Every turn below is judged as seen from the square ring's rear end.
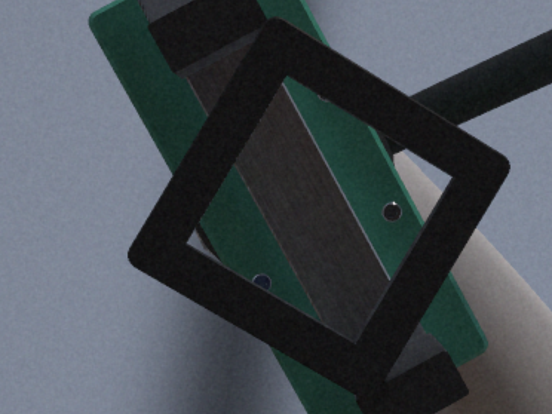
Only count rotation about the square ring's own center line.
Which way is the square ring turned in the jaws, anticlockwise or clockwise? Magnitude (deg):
clockwise, 30.4°
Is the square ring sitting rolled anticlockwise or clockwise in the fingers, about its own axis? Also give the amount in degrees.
clockwise, 30.4°
